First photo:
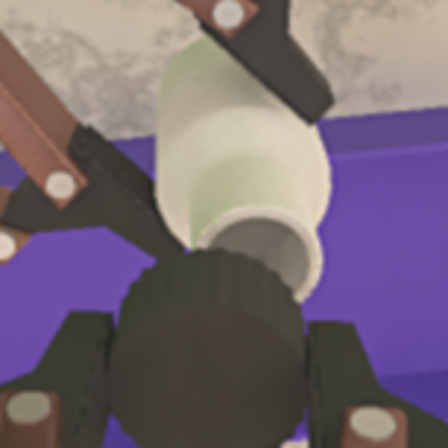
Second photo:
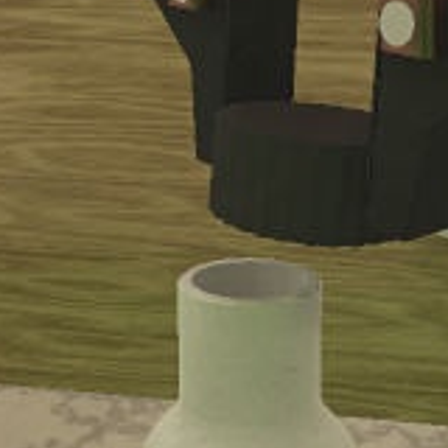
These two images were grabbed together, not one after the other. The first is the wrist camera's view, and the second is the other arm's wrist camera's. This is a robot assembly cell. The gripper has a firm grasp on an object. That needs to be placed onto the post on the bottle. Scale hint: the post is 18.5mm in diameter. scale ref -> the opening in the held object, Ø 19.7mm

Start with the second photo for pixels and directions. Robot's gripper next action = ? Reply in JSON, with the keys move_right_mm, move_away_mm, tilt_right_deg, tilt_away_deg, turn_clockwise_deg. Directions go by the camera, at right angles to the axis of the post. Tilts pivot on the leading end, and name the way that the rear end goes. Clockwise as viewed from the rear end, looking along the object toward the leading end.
{"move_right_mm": -7.5, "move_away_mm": 2.5, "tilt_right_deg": -5, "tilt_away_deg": 2, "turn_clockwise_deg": 0}
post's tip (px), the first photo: (256,264)
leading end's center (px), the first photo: (211,328)
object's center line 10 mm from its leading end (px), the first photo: (207,380)
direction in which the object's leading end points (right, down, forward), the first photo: [0.07, -0.30, 0.95]
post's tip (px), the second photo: (249,278)
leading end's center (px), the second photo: (309,213)
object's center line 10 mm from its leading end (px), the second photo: (317,135)
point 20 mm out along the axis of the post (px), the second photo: (249,125)
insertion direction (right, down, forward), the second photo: [0.00, 0.99, 0.14]
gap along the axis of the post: 9.3 mm
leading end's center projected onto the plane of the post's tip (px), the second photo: (308,285)
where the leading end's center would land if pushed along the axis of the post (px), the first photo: (208,289)
